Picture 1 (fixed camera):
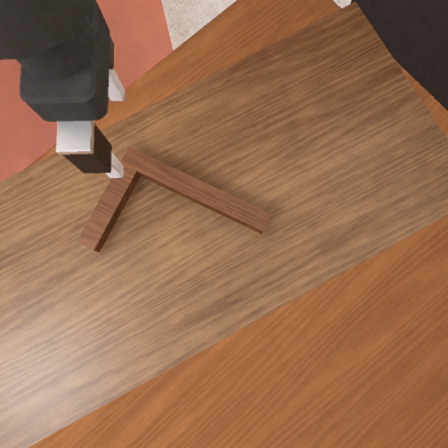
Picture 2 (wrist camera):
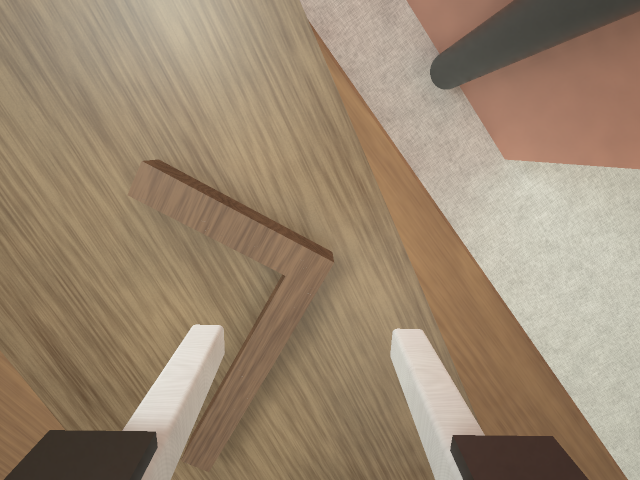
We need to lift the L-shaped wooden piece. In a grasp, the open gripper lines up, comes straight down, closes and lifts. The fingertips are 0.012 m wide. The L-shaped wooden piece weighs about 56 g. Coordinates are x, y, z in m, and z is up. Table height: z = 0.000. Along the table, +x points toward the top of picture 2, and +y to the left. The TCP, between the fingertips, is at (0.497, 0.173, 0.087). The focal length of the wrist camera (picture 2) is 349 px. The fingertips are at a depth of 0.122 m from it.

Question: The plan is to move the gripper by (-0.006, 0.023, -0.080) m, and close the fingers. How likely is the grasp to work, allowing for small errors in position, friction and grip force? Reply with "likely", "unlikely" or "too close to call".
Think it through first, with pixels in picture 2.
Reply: Open fingertips: (219, 274) and (320, 276)
Their height above the table: 0.007 m
Way in: a finger hits the L-shaped wooden piece at (323, 276).
Answer: unlikely

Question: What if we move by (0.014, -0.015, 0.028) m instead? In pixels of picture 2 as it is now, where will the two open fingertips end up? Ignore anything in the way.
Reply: (252, 348) and (472, 352)

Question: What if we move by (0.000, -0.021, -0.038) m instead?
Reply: (292, 294) and (419, 297)
